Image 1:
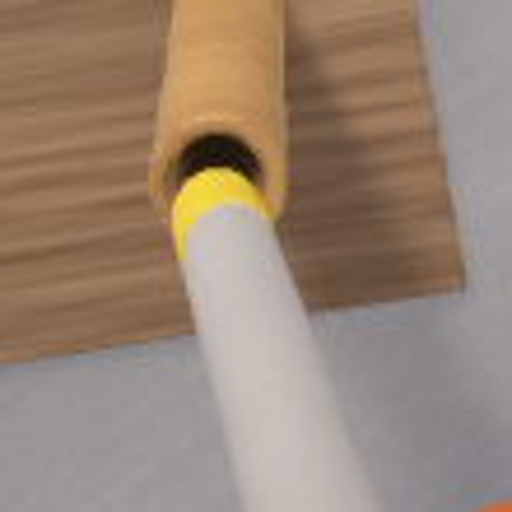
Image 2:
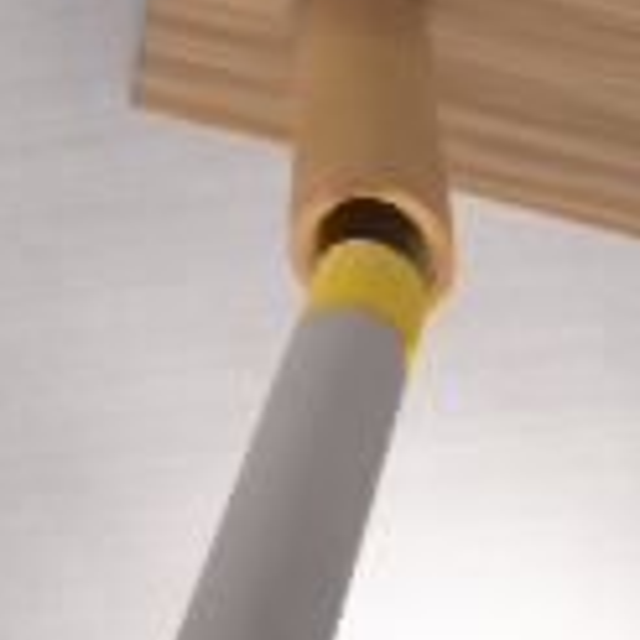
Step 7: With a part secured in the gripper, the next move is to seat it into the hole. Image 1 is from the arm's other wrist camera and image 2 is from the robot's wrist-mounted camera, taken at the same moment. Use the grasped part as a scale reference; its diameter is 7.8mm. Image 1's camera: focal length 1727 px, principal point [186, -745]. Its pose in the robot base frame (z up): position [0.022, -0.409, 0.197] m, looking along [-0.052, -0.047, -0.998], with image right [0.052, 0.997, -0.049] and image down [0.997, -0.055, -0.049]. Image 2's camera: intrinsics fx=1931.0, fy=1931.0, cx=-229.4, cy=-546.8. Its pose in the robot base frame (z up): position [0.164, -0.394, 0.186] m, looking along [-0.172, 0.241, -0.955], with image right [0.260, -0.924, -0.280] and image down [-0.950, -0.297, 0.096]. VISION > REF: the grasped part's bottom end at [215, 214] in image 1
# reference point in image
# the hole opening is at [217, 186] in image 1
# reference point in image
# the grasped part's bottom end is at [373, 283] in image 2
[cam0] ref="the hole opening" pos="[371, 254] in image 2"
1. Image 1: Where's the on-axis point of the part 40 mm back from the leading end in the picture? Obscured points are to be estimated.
[292, 448]
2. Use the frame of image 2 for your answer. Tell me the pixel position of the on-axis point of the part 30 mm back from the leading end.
[281, 564]
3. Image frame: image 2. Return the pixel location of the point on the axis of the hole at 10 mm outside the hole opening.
[373, 326]
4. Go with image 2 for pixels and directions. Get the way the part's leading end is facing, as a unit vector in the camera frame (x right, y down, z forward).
[0.45, -0.17, 0.88]
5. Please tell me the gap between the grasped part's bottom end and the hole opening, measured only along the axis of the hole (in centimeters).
0.45 cm
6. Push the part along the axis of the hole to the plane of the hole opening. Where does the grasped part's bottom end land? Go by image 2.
[372, 252]
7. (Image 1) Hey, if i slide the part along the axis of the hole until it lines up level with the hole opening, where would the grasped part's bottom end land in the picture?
[217, 188]
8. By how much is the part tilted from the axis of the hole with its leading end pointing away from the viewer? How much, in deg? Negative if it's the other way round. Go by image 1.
8
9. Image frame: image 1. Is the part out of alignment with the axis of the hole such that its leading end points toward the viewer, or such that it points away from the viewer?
away
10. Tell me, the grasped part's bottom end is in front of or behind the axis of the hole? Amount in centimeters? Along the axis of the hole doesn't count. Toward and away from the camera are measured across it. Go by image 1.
behind, 0.02 cm
